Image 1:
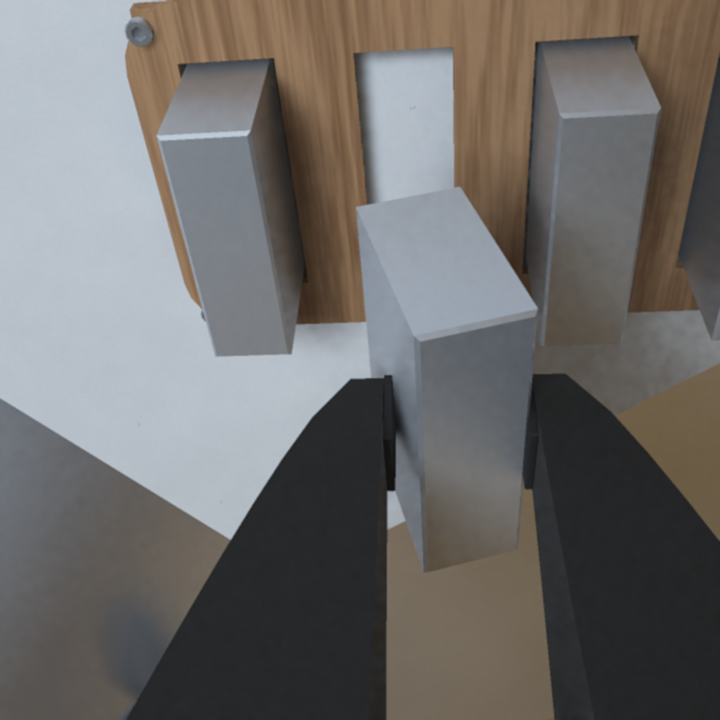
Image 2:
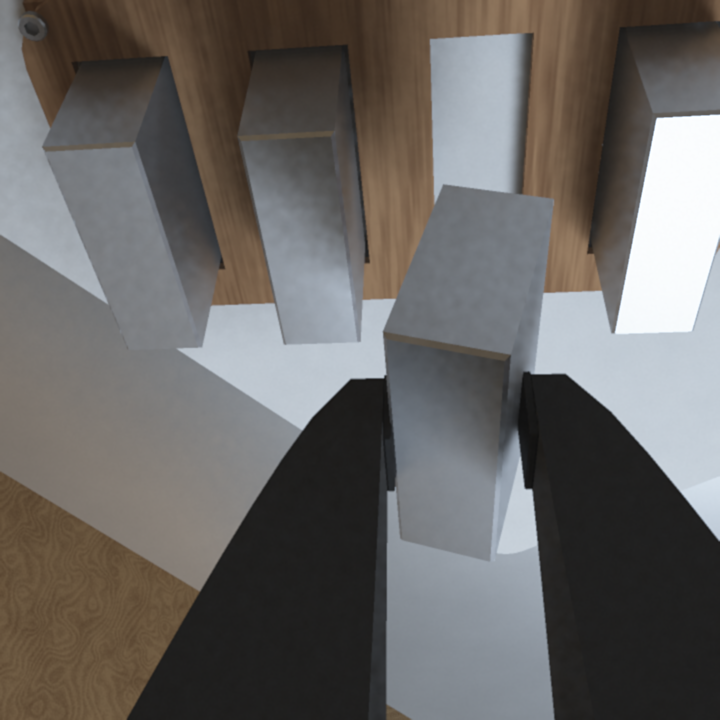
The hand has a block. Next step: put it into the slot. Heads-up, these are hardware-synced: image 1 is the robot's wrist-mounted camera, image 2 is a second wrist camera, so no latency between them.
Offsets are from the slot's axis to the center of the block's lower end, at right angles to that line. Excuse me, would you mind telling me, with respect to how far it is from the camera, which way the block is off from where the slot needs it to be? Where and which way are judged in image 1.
Too far from the camera
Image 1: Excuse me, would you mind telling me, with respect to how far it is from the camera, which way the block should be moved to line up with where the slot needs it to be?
Nearer the camera
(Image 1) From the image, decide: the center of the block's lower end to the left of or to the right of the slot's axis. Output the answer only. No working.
Right
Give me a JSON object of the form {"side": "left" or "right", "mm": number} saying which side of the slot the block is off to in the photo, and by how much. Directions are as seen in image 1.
{"side": "right", "mm": 0.7}
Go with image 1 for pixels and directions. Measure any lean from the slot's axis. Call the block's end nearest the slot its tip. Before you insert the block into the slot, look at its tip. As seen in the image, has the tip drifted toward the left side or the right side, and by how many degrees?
The left side, 16 degrees
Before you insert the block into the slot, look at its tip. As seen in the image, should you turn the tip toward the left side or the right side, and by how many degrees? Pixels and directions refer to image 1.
The right side, 16 degrees
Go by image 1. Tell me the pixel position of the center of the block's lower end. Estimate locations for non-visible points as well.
x=412, y=324
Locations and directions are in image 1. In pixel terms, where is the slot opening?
x=409, y=175
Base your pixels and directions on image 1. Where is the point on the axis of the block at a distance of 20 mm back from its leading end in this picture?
x=444, y=394
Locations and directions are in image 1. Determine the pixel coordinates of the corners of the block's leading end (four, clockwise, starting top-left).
x=359, y=207, x=454, y=188, x=454, y=415, x=378, y=433
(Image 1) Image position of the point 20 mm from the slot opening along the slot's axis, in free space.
x=409, y=224
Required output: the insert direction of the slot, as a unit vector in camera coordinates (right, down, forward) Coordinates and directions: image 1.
[0.04, -0.68, 0.73]
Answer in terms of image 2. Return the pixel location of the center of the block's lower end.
x=492, y=312
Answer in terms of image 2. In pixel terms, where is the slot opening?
x=479, y=159
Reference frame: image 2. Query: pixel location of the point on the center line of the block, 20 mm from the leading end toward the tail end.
x=467, y=391
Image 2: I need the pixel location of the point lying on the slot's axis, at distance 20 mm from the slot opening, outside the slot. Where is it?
x=484, y=215
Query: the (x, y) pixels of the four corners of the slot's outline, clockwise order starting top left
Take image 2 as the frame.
x=430, y=39, x=534, y=32, x=518, y=257, x=436, y=260
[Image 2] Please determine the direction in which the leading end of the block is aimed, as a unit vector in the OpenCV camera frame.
[0.31, -0.73, 0.61]
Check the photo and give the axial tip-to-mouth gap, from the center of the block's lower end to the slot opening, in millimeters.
51.3
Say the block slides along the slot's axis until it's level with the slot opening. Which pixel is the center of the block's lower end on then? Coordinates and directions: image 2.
x=476, y=153
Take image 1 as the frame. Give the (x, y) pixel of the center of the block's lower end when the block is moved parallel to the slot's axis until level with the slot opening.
x=412, y=182
